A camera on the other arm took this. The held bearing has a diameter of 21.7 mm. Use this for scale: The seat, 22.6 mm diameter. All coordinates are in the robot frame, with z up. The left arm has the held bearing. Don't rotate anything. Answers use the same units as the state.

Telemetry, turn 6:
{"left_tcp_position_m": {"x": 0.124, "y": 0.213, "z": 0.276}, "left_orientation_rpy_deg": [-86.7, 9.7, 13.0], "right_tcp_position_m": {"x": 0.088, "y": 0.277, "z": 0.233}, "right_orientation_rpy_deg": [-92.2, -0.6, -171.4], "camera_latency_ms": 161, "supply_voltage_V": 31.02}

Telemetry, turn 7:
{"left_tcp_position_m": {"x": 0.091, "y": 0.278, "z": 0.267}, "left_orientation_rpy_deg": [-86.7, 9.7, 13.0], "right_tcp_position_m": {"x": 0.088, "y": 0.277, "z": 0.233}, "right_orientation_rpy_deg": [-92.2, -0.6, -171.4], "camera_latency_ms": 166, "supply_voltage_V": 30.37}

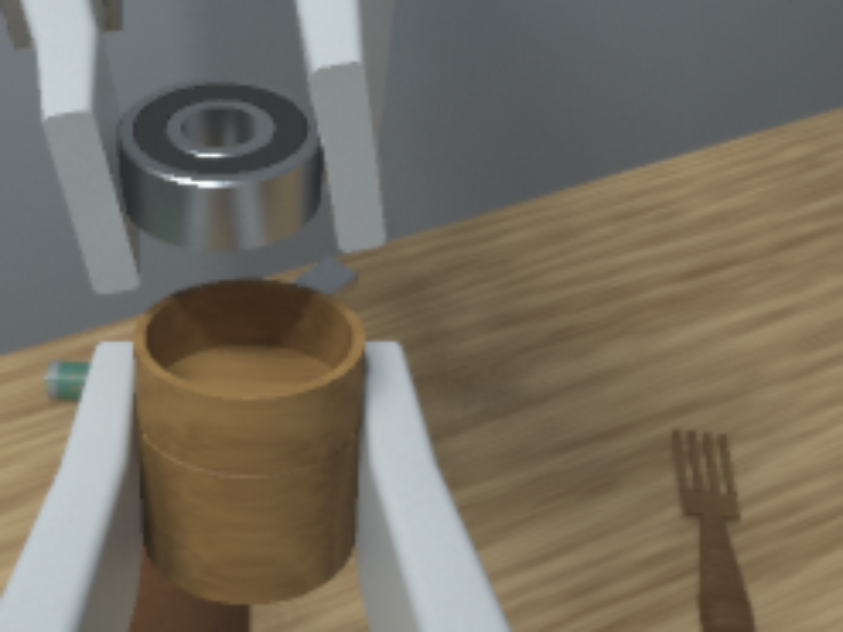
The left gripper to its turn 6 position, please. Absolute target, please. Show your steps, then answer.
Now at {"x": 0.091, "y": 0.278, "z": 0.267}
Move by {"x": 0.033, "y": -0.065, "z": 0.009}
x: 0.091 + 0.033 = 0.124
y: 0.278 - 0.065 = 0.213
z: 0.267 + 0.009 = 0.276
Answer: {"x": 0.124, "y": 0.213, "z": 0.276}

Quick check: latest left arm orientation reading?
[-86.7, 9.7, 13.0]

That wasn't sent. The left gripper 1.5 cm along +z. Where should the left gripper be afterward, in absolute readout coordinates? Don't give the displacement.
{"x": 0.091, "y": 0.278, "z": 0.282}
